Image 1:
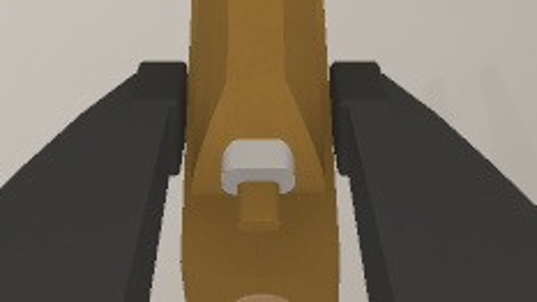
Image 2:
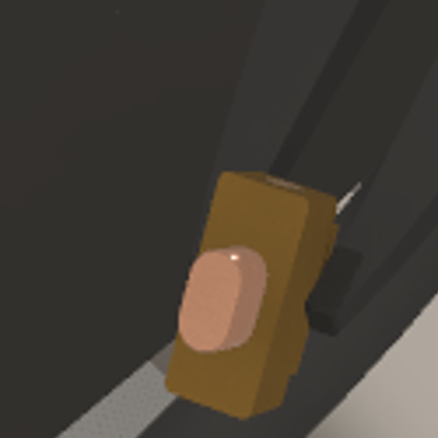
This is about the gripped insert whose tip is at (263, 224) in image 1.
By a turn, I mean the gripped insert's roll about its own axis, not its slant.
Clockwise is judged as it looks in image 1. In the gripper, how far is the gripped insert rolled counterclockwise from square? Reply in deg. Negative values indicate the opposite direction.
0.6
